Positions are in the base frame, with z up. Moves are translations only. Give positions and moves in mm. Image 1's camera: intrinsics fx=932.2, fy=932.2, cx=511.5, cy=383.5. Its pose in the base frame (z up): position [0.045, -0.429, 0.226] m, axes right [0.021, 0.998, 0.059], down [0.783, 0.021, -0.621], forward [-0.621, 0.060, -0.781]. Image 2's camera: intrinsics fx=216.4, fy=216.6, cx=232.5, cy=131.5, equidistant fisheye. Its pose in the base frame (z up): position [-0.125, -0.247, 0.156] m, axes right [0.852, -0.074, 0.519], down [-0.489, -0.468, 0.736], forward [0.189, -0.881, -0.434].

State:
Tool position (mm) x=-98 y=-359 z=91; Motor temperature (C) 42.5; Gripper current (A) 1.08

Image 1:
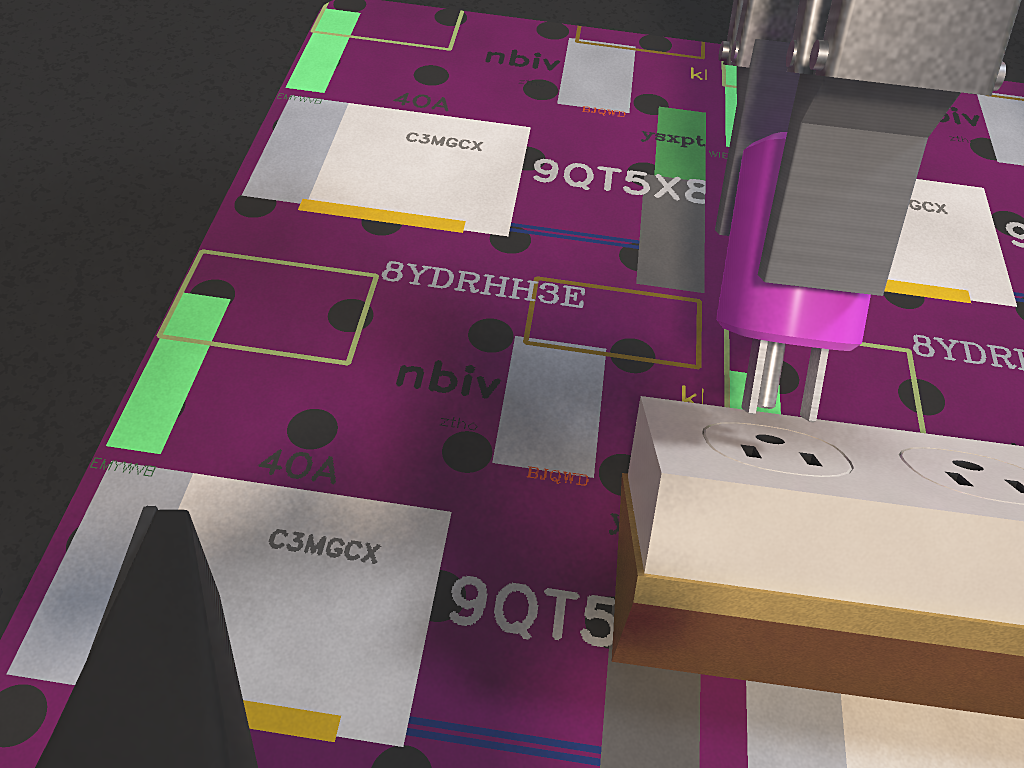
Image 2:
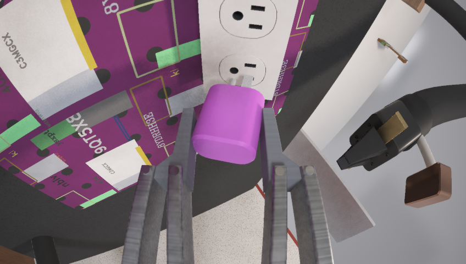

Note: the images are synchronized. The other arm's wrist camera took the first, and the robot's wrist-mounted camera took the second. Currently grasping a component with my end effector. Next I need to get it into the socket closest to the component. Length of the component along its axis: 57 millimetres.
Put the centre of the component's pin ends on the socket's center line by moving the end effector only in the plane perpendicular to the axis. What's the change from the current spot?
x=0 y=2 z=0
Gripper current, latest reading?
1.08 A
